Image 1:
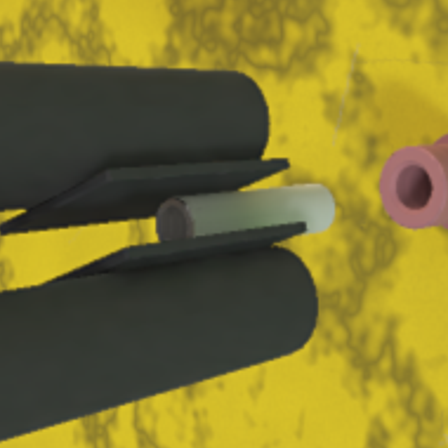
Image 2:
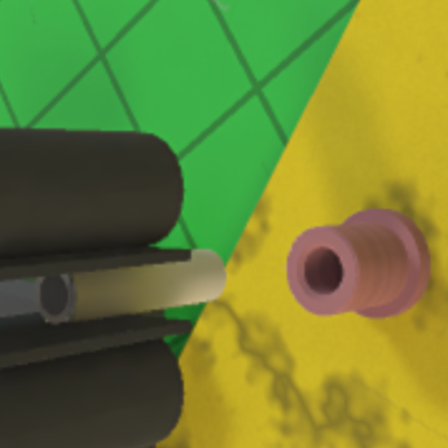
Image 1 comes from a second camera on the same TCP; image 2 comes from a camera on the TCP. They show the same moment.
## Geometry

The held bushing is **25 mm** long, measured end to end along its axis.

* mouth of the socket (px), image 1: (411,187)
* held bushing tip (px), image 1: (316,208)
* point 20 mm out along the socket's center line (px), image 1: (326,197)
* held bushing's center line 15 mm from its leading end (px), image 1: (235,218)
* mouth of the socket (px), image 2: (320,271)
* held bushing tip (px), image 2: (206,275)
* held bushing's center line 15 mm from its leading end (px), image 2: (119,286)
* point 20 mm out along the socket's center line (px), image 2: (231,284)
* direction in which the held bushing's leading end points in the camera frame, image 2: [0.54, 0.00, 0.84]
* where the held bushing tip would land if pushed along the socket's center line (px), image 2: (315,261)
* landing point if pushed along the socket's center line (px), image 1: (418,194)
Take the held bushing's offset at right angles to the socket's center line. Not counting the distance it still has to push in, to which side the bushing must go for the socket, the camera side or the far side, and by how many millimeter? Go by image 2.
To the camera side, 0.7 mm.
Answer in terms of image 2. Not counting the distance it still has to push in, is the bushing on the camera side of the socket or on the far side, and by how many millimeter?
On the far side, 0.7 mm.
